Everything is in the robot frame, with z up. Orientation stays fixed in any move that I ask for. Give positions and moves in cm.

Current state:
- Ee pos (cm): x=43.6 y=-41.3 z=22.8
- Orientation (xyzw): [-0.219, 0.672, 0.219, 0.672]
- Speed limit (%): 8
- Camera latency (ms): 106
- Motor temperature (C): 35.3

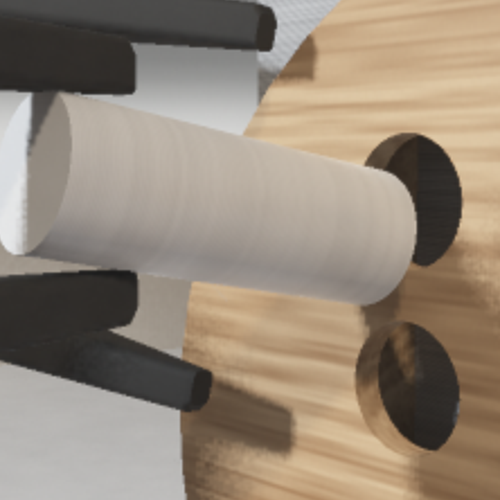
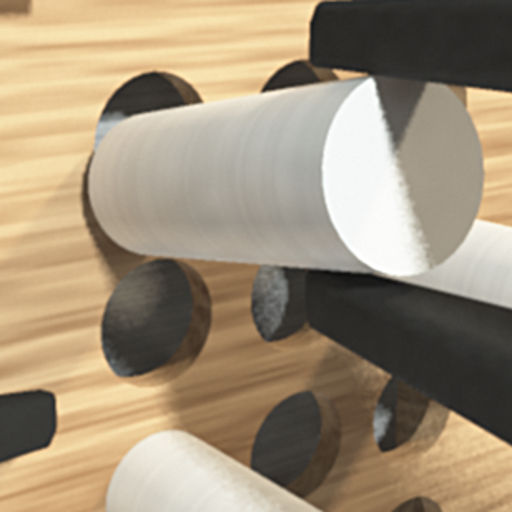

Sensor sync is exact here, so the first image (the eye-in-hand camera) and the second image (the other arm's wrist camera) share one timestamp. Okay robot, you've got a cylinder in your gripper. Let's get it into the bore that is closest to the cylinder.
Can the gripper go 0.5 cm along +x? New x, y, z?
x=44.1 y=-41.3 z=22.8
